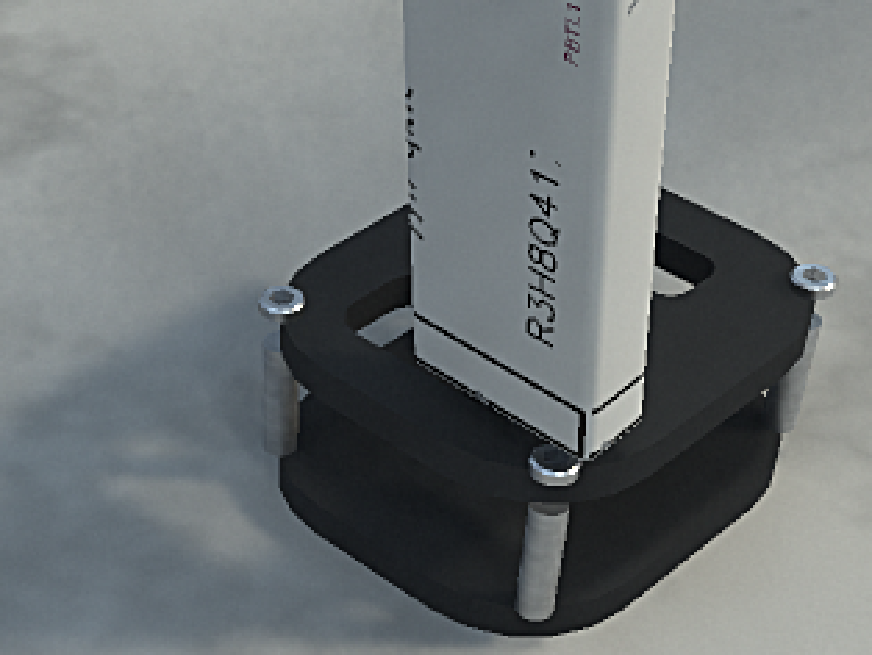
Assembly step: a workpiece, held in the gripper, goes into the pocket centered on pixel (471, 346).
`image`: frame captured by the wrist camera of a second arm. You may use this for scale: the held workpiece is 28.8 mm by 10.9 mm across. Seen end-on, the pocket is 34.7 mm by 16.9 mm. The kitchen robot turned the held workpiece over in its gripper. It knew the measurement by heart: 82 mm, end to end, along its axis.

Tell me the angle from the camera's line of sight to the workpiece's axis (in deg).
48

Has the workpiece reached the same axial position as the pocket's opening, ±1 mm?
no

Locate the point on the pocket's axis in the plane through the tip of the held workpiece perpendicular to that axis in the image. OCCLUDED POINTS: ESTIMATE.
x=474, y=312

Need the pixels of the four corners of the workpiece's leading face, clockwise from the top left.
x=408, y=358, x=468, y=315, x=647, y=418, x=586, y=466

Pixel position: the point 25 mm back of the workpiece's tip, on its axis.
x=528, y=221

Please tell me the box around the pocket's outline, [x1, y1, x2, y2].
[328, 266, 618, 436]

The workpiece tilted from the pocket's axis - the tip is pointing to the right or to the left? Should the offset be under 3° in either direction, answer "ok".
right

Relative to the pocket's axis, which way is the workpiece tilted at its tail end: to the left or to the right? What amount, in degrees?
5° left

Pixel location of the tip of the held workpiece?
x=525, y=387

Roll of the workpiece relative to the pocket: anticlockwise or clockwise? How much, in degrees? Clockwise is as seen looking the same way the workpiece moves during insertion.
2° clockwise

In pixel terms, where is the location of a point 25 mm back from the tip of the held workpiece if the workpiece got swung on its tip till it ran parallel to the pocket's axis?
x=547, y=210

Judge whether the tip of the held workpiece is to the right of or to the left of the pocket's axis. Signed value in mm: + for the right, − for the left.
+7.3

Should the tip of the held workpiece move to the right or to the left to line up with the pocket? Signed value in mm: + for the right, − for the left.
-7.3

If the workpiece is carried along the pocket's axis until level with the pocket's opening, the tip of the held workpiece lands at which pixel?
x=520, y=422

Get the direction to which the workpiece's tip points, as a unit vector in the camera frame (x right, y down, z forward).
[0.09, 0.64, 0.76]

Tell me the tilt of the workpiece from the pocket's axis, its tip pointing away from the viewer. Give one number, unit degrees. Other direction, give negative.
+5

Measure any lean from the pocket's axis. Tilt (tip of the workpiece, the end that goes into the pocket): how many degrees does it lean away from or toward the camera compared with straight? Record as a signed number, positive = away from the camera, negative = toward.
5°

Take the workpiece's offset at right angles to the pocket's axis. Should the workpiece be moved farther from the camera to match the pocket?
Yes

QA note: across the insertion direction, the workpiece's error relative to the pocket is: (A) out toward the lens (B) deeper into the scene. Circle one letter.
A
